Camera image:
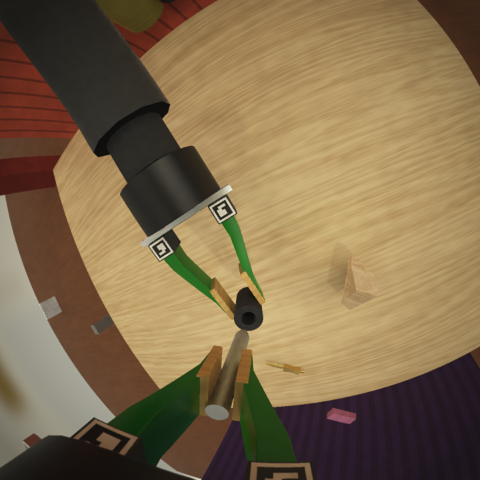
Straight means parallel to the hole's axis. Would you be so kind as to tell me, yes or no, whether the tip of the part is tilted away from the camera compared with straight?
Yes
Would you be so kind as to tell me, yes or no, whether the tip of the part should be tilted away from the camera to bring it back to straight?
No
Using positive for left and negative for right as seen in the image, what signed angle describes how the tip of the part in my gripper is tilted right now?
-7°
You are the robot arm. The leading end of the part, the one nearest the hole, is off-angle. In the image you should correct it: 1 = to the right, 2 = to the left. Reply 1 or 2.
2
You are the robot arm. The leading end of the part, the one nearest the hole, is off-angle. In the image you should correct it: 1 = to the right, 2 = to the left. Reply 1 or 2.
2
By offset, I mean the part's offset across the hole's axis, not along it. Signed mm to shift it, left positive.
-4.1 mm
